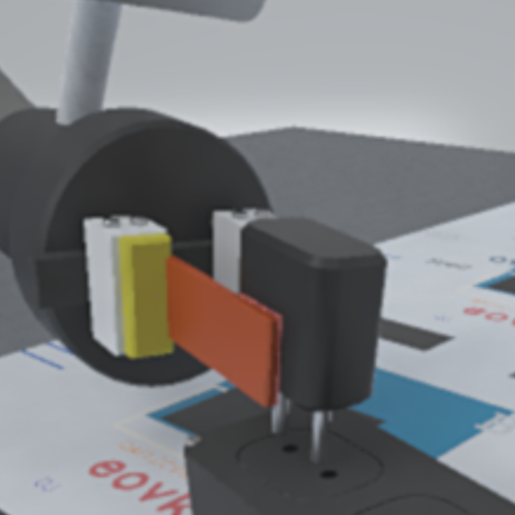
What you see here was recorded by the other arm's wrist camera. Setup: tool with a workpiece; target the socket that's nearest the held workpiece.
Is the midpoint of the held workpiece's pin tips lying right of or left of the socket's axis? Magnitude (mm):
Left, 2.8 mm
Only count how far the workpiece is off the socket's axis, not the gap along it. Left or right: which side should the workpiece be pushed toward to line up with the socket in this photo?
right
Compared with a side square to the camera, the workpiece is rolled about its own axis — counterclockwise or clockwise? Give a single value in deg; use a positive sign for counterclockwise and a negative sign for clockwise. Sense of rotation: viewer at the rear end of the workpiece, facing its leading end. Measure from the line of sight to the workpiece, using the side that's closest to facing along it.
36
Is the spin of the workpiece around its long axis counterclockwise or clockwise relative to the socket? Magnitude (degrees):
0°
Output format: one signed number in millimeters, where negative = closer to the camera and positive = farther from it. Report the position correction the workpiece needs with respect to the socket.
-4.7
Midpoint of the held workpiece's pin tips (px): [298, 446]
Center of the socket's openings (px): [309, 461]
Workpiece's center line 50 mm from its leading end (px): [310, 263]
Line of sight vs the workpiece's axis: 63°
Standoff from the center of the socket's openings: 2.3 mm
